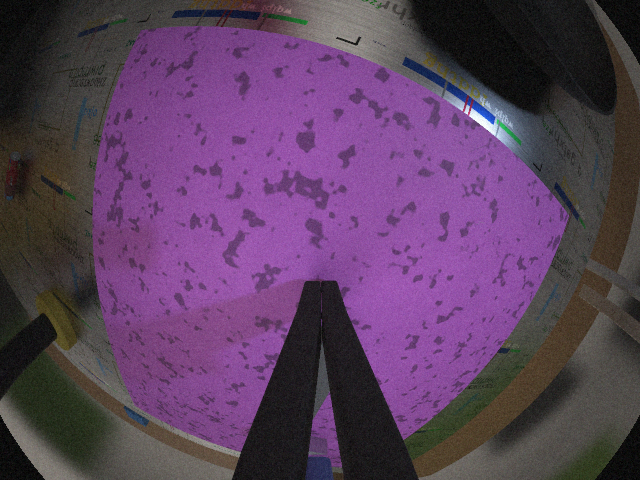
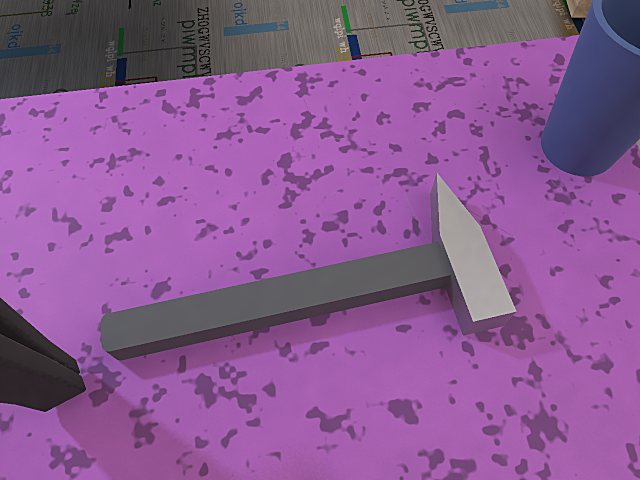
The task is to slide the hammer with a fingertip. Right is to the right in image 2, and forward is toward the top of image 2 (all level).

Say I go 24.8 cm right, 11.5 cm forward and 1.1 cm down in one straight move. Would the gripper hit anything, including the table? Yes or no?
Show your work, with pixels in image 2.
Path of the gripper's tip: (59, 384) to (549, 182)
Height above the table: 0.7 cm to -0.4 cm
After 1.5 cm, a finger hits the hammer at (109, 352).
Answer: Yes
